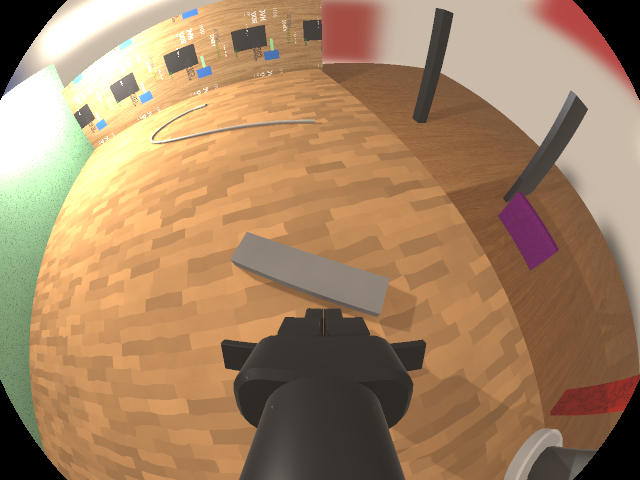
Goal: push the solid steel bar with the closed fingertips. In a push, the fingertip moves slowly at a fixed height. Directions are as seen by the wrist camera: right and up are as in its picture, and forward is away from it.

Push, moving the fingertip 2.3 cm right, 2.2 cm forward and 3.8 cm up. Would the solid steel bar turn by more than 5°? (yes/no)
yes

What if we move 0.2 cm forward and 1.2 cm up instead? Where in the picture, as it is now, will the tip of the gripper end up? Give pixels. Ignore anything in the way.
(323, 307)

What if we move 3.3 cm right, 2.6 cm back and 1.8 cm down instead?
(372, 358)
